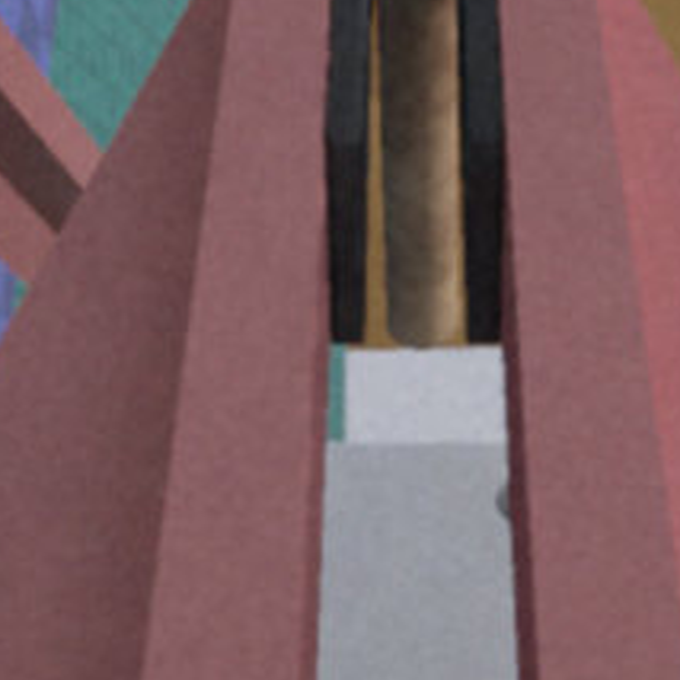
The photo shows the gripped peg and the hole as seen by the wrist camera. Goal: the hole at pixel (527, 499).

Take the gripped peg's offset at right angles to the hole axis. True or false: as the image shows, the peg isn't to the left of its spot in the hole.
False
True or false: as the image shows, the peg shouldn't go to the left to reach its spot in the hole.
True
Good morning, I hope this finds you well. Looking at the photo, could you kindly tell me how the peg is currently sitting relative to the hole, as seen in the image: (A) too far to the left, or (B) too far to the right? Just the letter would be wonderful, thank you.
A
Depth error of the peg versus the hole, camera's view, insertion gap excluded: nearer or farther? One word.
nearer
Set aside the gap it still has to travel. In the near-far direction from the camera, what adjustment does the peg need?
Move it farther from the camera.
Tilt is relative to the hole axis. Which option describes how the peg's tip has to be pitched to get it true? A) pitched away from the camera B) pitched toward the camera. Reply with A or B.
A
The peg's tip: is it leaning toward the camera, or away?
toward
